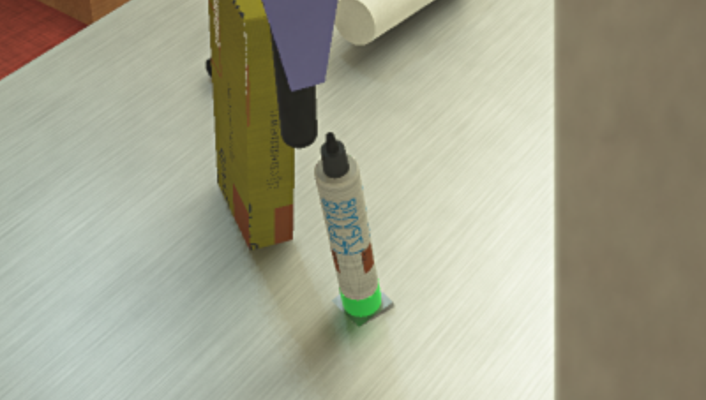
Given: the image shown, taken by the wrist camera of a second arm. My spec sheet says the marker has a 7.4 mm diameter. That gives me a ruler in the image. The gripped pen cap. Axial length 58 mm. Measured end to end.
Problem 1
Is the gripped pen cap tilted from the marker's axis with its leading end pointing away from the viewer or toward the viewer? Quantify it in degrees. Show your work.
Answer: Leading end at [299, 133]
10 mm back along its center line: [297, 112]
If it were straight, that would be at [293, 106]
The difference has a component of 5.5 px toward the viewer
At about 2.77 px/mm, that's 5.5 / 2.77 = 2.0 mm
Its back end leans asin(2.0 / 10) = 12° that way, so its leading end points away from the viewer
So: away, 12 degrees
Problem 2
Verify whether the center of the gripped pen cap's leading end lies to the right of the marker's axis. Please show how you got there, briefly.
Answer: Leading end at [299, 133], marker at [329, 135]
Gap along the axis ≈ 1.1 mm
Pushed straight on, it lands at [299, 136]
Its miss has a component of 29.5 px to the left
Scale that way ≈ 3.77 px/mm
Offset = 29.5 / 3.77 = 7.8 mm
So: no
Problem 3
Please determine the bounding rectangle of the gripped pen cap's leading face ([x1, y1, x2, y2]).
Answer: [280, 117, 317, 149]
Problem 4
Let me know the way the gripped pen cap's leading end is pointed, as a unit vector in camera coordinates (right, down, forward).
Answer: [0.02, 0.41, 0.91]
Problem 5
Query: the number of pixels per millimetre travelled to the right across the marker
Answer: 3.8
